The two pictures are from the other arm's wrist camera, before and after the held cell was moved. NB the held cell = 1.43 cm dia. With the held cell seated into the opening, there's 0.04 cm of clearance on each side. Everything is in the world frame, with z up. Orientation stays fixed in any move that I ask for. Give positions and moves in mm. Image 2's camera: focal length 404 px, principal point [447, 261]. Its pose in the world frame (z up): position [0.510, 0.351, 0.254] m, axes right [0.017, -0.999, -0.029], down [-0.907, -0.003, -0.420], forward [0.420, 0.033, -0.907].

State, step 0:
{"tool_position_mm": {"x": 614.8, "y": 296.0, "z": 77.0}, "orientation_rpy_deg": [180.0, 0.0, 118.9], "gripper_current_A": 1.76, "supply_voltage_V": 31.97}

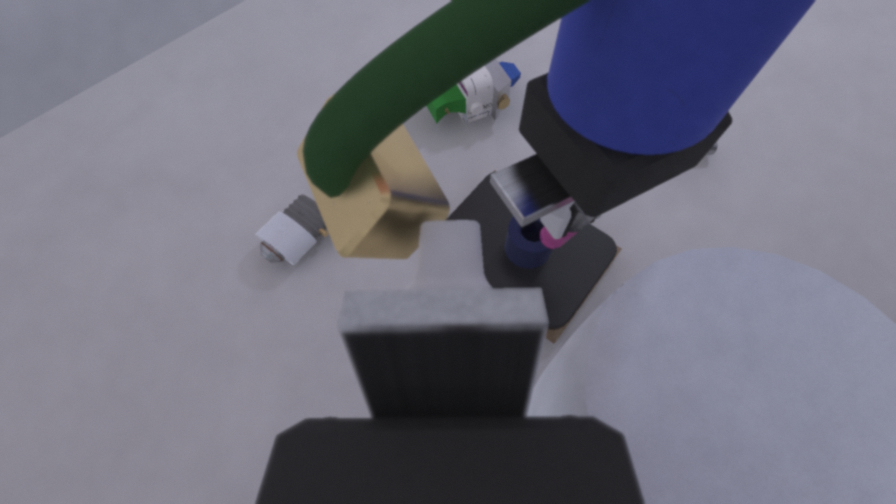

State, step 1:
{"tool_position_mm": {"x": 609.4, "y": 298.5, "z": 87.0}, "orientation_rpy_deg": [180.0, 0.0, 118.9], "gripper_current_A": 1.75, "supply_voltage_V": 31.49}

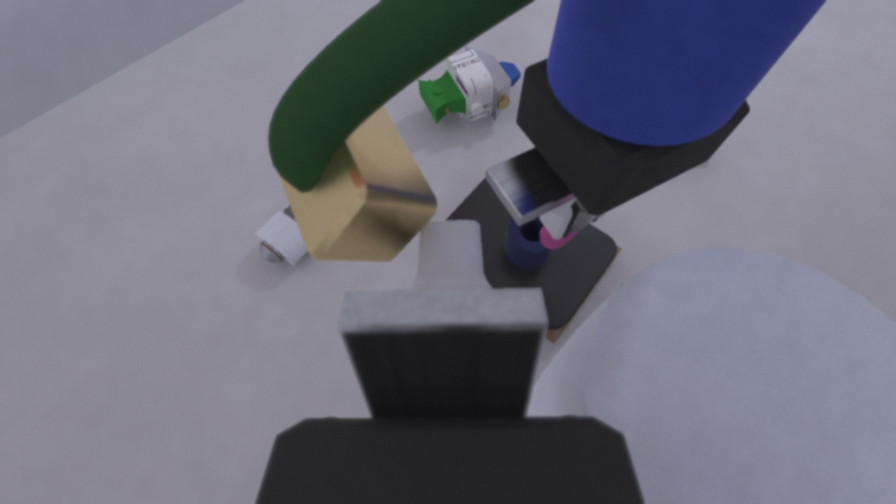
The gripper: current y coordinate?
298.5
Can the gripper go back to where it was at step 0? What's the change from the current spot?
{"x": 5.4, "y": -2.5, "z": -10.0}
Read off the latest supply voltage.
31.49 V
